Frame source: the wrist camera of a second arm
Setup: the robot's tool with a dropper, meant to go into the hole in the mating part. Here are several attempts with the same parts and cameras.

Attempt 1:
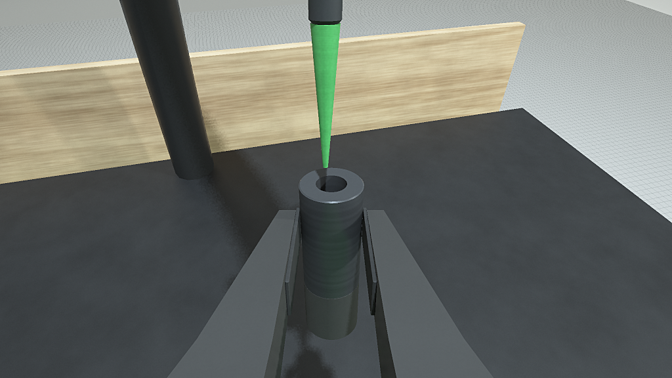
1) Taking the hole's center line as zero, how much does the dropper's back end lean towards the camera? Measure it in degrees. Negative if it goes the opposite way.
-4
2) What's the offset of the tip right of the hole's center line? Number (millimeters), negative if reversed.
-2.0
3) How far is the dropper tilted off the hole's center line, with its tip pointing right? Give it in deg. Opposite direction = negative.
-1
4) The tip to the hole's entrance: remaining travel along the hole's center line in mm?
7.4 mm

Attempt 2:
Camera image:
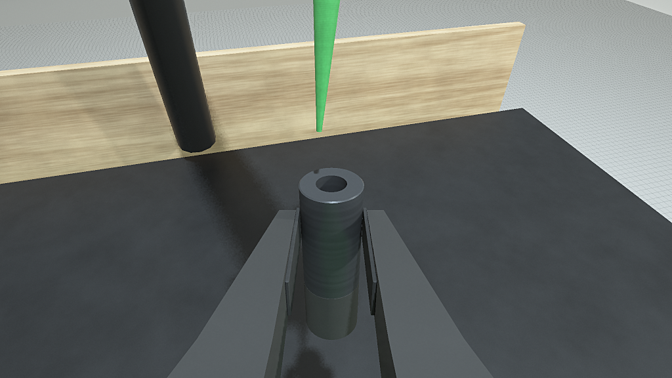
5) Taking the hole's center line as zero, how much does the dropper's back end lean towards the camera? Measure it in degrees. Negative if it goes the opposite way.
-7
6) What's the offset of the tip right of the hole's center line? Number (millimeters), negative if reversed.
-3.9
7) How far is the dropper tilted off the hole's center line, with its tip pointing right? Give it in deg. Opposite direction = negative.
-4
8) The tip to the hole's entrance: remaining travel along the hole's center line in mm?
20.1 mm

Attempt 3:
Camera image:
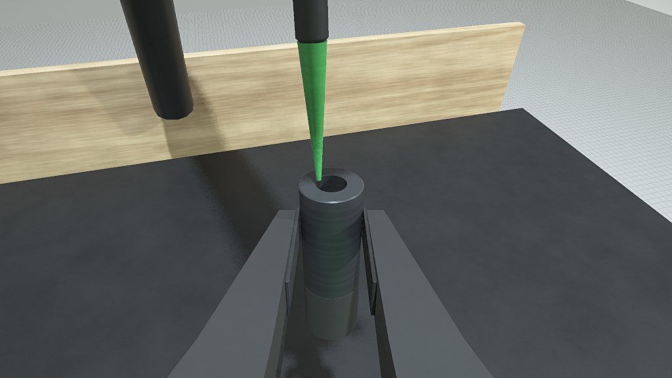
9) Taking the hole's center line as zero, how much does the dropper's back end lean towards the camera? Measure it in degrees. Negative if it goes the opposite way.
-3
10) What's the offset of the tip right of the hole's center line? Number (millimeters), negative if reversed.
-4.3
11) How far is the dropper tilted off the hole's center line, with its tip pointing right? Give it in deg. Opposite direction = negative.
1
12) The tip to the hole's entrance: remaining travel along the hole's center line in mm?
3.0 mm

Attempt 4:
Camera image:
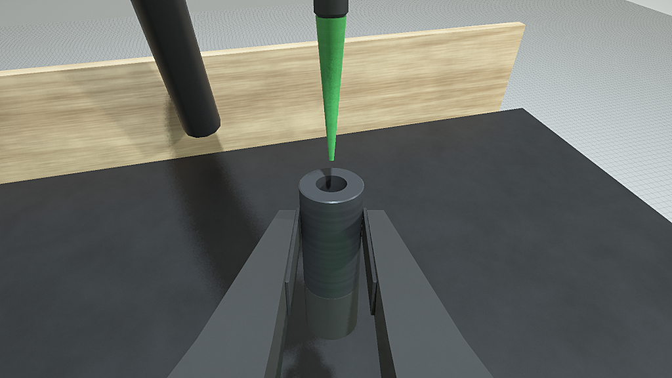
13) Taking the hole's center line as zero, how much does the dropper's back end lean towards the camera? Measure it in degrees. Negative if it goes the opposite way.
0
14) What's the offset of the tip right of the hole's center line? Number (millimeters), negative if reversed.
0.0
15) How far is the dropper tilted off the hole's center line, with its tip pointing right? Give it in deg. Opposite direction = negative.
0
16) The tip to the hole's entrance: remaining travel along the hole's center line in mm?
9.5 mm

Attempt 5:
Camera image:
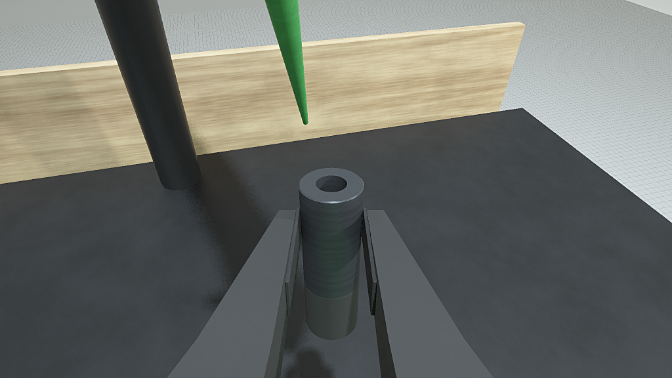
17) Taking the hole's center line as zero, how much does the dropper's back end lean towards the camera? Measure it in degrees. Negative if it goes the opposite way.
20
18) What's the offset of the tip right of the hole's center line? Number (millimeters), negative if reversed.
-8.2
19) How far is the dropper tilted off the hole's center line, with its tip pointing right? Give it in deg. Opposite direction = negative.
6
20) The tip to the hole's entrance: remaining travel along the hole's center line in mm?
21.7 mm

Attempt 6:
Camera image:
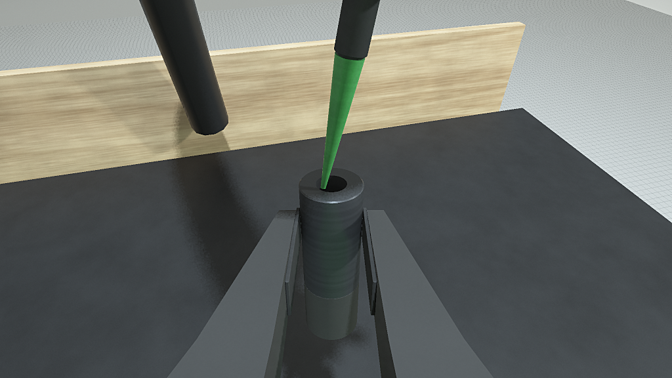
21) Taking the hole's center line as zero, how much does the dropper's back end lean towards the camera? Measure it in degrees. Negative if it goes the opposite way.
1
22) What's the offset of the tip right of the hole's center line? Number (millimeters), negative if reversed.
-2.8
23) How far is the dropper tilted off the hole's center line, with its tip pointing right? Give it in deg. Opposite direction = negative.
-10
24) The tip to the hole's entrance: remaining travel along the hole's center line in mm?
0.9 mm
